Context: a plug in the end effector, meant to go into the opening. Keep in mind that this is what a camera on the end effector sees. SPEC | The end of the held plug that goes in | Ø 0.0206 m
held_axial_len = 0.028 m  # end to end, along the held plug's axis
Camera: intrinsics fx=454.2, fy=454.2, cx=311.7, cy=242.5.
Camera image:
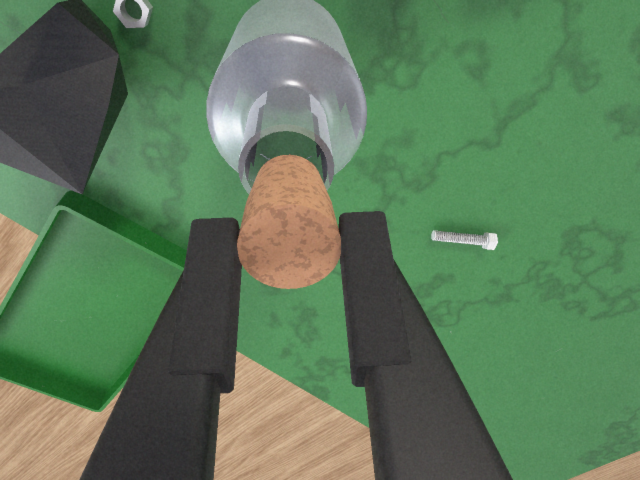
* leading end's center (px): [288, 185]
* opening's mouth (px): [286, 170]
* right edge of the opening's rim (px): [327, 171]
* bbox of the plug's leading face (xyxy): [255, 154, 321, 213]
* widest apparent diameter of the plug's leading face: 66 px
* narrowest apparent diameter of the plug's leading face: 58 px
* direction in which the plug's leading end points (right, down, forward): [-0.05, -0.58, 0.81]
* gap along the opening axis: 1.6 mm
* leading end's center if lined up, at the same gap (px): [286, 173]
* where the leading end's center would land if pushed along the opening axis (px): [288, 182]
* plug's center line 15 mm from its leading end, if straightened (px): [288, 216]
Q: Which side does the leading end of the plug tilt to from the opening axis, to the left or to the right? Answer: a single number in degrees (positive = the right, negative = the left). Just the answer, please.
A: -1
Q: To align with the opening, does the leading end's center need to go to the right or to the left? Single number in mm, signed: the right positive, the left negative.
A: -0.6
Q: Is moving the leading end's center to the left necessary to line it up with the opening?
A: yes
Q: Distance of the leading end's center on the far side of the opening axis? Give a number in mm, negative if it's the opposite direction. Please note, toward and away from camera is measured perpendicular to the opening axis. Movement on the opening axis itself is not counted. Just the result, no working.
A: 3.4
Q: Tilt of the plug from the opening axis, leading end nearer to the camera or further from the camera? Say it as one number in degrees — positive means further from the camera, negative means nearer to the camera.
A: 1
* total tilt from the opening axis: 1 deg
